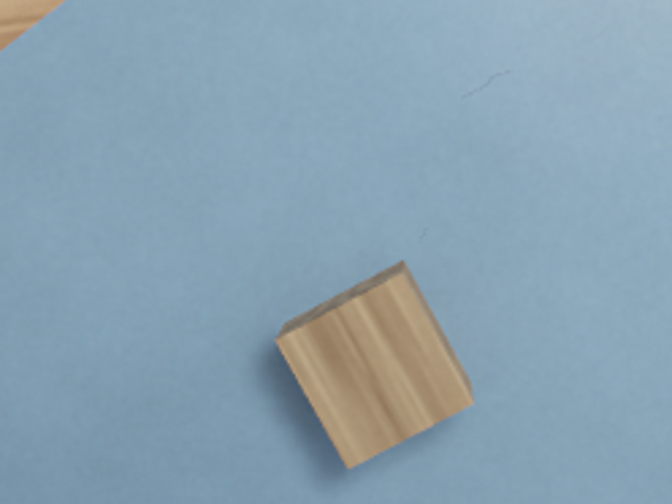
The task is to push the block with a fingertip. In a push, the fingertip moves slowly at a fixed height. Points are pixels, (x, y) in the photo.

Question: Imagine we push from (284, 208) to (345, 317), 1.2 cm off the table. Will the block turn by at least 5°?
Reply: No.
